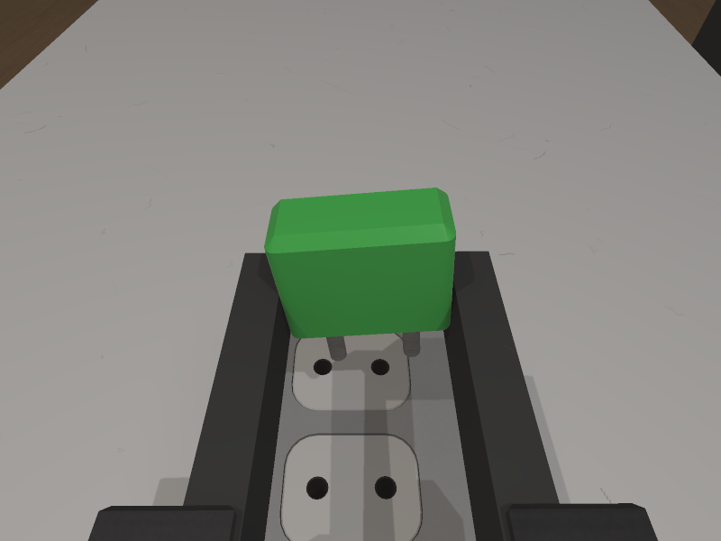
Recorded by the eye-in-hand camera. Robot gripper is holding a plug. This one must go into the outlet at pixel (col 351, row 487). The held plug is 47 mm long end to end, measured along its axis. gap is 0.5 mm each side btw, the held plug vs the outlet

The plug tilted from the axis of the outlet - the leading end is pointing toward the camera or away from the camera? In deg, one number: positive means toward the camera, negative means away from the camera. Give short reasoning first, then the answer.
Leading end at [375, 353]
30 mm back along its center line: [365, 272]
If it were straight, that would be at [382, 278]
The difference has a component of 5.2 px away from the camera
At about 3.52 px/mm, that's 5.2 / 3.52 = 1.5 mm
Its back end leans asin(1.5 / 30) = 3° that way, so its leading end points toward the camera
=> 3

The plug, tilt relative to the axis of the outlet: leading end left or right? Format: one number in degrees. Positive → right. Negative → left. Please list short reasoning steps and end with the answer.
Leading end at [375, 353]
30 mm back along its center line: [365, 272]
If it were straight, that would be at [382, 278]
The difference has a component of 17.3 px left
At about 4.67 px/mm, that's 17.3 / 4.67 = 3.7 mm
Its back end leans asin(3.7 / 30) = 7° that way, so its leading end points right
=> 7

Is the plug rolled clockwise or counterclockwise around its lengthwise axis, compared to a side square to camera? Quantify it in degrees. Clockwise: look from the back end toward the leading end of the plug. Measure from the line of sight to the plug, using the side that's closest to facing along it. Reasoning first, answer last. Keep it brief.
Across its leading end, its midline runs from [330, 355] to [419, 350]
Square to the camera, that would run from [330, 358] to [419, 347]
So it's rolled about 4° clockwise
=> 4° clockwise

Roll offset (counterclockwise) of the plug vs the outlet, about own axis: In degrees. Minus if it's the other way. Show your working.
Across its leading end, its midline runs from [330, 355] to [419, 350]
Matched to the outlet, that would run from [330, 356] to [419, 350]
So it's rolled about 0°
=> 0

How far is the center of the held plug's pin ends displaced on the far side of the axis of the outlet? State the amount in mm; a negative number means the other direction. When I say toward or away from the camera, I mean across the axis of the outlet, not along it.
23.8

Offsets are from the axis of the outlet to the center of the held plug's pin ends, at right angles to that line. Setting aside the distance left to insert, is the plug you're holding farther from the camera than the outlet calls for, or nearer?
Farther
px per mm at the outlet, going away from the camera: 3.8
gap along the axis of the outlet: 32.2 mm
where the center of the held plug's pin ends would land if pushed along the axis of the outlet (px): [369, 408]
